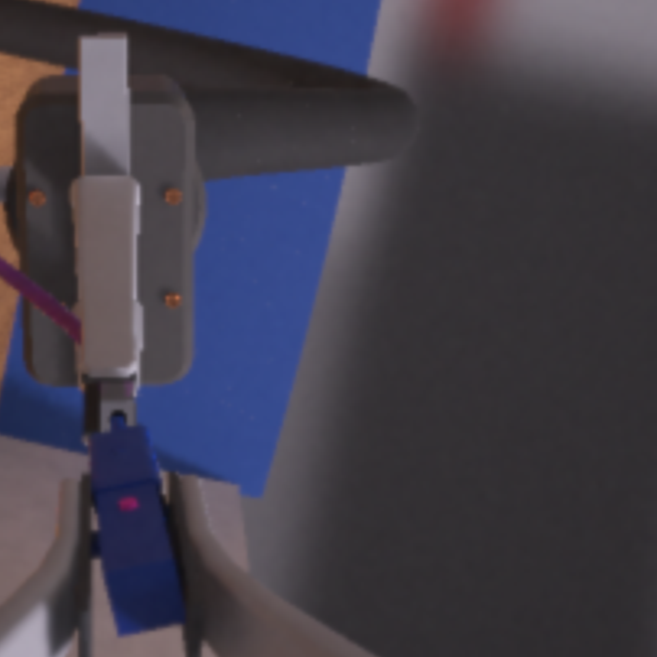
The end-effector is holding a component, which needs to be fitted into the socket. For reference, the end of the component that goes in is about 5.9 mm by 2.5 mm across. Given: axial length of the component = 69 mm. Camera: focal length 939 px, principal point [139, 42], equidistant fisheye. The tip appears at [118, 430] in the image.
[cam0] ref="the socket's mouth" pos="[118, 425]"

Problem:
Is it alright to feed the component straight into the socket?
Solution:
Not yet. Tilt the component's back end 5.8° away from the camera, pivoting on its tip. Roll it 10.6° clockwise, as seen from its back end. Move the component 3 mm away from the camera. Then guide it straight in.
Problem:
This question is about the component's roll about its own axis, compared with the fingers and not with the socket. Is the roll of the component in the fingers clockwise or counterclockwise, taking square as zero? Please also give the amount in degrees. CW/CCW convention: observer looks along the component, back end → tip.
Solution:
Hard to tell from this view: somewhere between 4.0° counterclockwise and 32.0° counterclockwise. A closer look or another angle would help.
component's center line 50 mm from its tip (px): [135, 536]
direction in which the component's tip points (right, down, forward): [-0.06, 0.12, 0.99]
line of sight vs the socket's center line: 22.3°
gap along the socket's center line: 10 mm
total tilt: 6.0°
